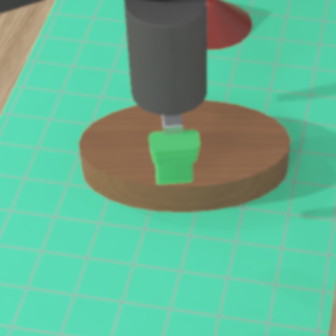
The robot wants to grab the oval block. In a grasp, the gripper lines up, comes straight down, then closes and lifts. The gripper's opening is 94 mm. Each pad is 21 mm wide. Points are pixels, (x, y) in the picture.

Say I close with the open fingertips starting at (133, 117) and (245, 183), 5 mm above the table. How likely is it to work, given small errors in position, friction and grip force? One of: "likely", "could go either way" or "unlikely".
unlikely
